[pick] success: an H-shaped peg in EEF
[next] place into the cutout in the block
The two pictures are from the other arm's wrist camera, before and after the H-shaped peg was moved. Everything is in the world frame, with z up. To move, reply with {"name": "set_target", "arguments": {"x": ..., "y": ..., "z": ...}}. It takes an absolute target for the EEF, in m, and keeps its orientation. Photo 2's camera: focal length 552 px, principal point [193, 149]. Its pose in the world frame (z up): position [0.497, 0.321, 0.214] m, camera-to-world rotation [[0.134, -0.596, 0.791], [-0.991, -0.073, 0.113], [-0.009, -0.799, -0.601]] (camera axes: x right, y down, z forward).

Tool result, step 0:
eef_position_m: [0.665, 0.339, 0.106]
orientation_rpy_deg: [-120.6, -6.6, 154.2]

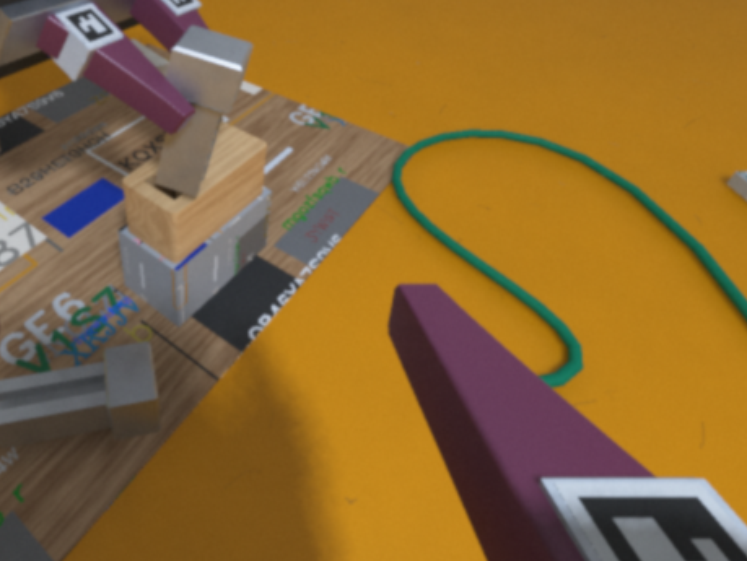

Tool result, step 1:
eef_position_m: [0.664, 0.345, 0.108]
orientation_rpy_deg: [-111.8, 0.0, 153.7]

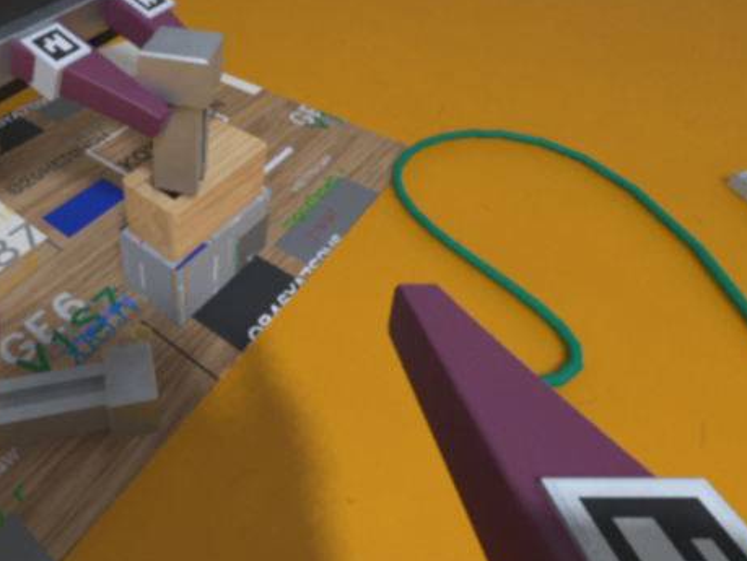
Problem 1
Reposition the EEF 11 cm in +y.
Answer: {"name": "set_target", "arguments": {"x": 0.664, "y": 0.455, "z": 0.108}}
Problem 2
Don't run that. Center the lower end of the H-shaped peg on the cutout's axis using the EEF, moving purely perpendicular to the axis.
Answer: {"name": "set_target", "arguments": {"x": 0.669, "y": 0.349, "z": 0.108}}
